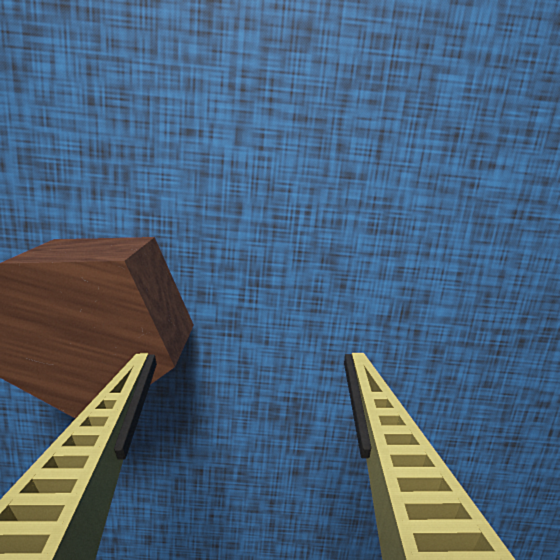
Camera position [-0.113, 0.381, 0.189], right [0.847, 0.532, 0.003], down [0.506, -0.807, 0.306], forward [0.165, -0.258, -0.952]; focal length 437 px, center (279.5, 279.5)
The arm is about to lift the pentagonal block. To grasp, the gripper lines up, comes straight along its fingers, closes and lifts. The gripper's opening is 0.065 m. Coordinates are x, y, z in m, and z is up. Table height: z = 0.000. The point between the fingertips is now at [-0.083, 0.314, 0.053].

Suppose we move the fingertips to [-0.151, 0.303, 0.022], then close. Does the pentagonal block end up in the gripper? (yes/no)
yes

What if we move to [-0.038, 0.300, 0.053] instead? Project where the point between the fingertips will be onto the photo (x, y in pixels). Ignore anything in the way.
[333, 446]

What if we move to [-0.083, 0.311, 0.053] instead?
[245, 365]
